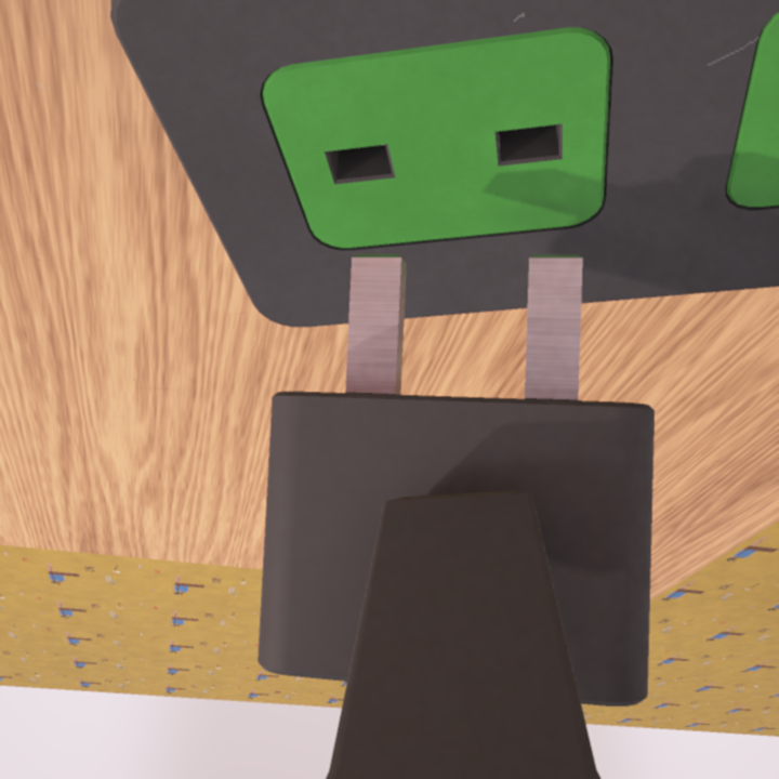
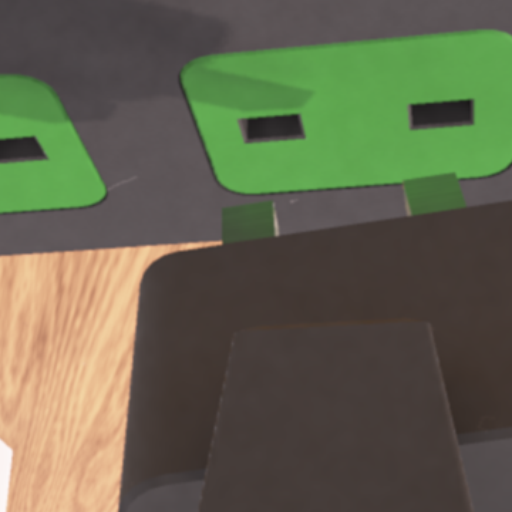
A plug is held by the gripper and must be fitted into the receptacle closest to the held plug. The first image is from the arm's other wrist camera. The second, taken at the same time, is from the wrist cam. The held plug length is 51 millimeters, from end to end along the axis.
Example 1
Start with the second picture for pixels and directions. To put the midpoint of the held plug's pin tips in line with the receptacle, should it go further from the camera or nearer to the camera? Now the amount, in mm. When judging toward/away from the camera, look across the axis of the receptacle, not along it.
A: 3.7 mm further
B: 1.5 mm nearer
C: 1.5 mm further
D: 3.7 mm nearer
A
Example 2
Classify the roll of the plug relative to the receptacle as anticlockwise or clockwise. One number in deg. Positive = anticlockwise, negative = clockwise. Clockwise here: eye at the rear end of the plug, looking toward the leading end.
0.0
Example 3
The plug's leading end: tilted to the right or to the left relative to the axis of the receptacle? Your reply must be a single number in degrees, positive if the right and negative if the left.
-4.3
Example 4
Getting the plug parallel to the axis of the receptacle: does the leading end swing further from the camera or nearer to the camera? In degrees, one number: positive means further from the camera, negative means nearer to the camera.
-26.8
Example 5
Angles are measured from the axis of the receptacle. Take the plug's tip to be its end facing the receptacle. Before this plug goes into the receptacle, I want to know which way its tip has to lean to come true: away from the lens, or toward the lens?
Toward the lens
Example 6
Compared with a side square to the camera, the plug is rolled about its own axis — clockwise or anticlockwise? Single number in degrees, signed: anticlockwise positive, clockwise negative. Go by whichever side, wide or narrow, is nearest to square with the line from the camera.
-0.5
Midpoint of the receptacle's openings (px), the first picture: [443, 155]
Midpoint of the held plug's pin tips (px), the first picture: [466, 257]
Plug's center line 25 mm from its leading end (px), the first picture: [458, 458]
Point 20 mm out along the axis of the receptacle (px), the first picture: [446, 277]
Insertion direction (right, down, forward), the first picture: [0.02, -0.86, 0.51]
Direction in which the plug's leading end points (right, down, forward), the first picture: [0.04, -1.00, 0.07]
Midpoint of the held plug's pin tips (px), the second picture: [339, 201]
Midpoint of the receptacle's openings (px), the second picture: [355, 122]
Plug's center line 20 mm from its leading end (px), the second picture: [355, 303]
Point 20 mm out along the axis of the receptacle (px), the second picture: [361, 258]
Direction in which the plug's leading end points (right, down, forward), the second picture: [-0.02, -0.53, 0.85]
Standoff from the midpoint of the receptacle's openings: 14.0 mm
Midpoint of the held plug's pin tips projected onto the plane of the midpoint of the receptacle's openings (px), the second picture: [336, 106]
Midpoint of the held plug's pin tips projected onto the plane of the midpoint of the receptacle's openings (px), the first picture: [463, 174]
